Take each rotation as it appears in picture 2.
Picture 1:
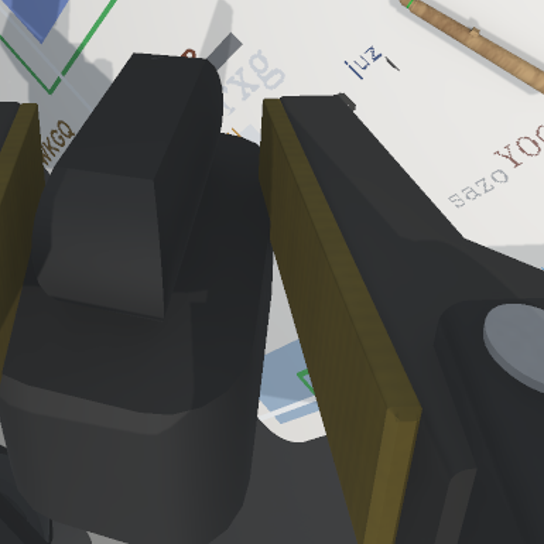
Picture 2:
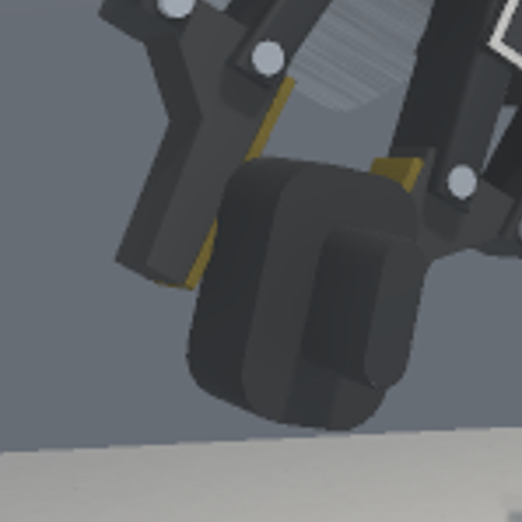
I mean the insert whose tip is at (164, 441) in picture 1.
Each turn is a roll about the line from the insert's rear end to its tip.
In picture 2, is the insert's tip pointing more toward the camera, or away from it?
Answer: Toward
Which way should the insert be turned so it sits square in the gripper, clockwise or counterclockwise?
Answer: Clockwise
